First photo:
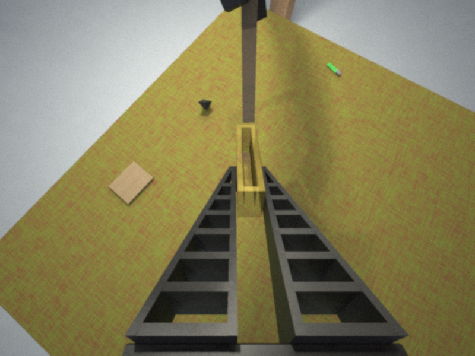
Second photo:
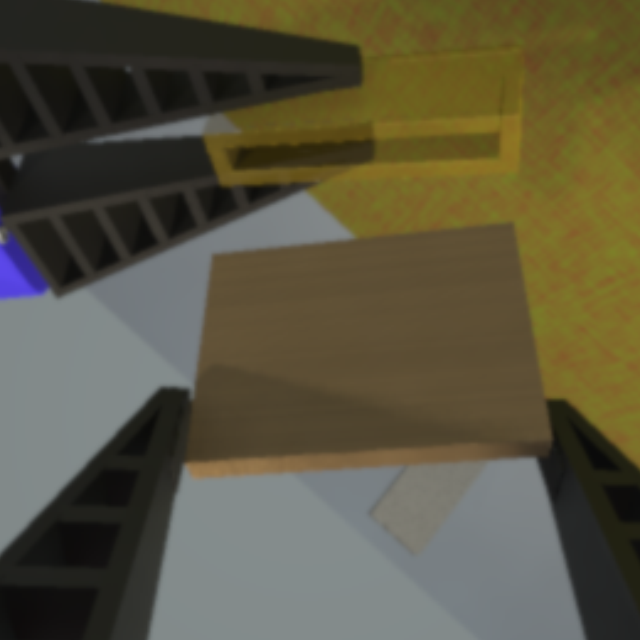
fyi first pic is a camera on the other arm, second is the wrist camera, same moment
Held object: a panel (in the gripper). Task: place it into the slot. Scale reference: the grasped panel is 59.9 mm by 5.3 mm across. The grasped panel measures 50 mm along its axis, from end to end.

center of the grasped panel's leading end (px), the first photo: (247, 104)
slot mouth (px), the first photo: (248, 151)
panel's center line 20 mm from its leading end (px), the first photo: (247, 63)
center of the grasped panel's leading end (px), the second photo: (360, 247)
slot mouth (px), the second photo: (356, 154)
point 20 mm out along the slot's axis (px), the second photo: (343, 219)
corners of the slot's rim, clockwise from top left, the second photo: (223, 149), (498, 133), (498, 160), (232, 172)
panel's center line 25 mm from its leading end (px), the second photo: (361, 343)
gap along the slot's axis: 29.8 mm
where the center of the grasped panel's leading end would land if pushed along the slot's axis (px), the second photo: (378, 147)
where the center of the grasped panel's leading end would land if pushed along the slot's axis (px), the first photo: (245, 146)
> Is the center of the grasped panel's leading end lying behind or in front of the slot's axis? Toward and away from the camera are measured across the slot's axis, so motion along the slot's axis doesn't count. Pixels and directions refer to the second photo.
in front
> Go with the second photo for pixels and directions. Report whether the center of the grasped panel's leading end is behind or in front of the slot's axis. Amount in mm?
3.2 mm in front
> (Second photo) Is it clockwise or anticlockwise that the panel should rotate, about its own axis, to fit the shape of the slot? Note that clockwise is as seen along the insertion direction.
anticlockwise
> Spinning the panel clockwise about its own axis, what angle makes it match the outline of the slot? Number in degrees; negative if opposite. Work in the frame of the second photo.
-2.2
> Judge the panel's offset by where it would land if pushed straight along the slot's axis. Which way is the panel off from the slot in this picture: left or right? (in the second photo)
right
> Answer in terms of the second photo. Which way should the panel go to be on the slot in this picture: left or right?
left
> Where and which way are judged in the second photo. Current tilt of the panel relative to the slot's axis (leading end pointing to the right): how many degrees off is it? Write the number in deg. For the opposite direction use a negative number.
-8.0
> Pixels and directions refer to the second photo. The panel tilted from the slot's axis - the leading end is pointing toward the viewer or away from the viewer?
away
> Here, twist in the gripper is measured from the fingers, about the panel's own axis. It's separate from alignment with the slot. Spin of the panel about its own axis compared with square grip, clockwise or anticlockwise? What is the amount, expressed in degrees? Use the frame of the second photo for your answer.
10.4° anticlockwise
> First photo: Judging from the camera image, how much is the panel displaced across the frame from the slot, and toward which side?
2.1 mm toward the left
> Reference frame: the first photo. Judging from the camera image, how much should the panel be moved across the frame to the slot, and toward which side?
2.1 mm toward the right
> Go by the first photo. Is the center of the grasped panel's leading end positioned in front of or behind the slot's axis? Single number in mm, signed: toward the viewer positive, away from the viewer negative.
-5.0
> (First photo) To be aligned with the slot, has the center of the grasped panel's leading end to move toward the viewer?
yes
